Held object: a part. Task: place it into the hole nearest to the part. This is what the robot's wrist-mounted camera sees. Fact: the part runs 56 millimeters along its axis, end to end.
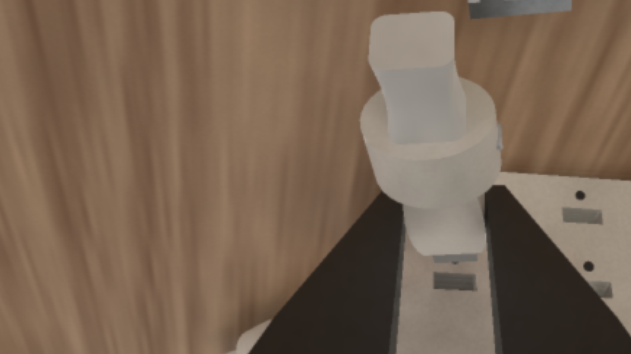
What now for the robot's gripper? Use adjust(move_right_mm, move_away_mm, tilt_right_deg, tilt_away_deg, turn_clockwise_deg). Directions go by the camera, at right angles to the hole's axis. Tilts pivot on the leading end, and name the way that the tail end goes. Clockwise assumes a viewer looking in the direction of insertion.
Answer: adjust(1.3, 0.5, 14, 5, -1)
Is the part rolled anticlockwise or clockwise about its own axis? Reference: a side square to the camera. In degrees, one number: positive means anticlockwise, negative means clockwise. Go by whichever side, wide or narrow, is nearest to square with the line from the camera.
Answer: -10
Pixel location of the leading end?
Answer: (456, 255)
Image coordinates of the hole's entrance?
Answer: (455, 281)
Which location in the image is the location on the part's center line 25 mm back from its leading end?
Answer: (439, 174)
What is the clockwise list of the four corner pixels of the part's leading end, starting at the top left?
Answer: (434, 248), (477, 246), (477, 261), (434, 263)
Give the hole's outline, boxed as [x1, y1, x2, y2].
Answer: [433, 271, 477, 291]
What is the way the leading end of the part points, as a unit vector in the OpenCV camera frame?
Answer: [0.11, 0.61, 0.78]
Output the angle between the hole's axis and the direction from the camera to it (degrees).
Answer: 29
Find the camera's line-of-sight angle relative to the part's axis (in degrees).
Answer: 29
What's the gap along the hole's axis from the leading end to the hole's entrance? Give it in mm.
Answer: 9.7 mm
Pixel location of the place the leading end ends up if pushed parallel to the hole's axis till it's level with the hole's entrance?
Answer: (447, 281)
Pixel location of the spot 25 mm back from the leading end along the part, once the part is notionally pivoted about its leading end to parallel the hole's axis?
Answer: (481, 174)
